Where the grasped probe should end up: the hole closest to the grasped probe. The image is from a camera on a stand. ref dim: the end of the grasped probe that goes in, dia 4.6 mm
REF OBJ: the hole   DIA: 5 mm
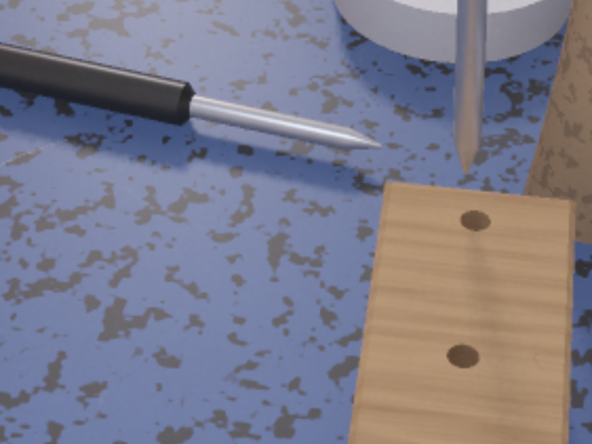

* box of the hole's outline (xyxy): [460, 210, 490, 231]
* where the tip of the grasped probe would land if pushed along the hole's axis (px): [463, 194]
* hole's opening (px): [475, 220]
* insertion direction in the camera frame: [-0.01, 0.70, 0.72]
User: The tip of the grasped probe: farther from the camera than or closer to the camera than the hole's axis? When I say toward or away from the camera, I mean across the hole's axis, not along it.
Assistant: farther
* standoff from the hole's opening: 4.7 mm
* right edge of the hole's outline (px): [490, 222]
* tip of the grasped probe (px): [466, 172]
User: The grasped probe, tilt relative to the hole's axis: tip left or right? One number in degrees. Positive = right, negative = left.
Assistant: +4
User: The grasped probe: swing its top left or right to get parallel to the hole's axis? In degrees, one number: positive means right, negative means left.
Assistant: +4
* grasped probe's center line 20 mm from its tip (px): [469, 73]
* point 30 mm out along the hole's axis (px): [495, 73]
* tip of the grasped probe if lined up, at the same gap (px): [478, 199]
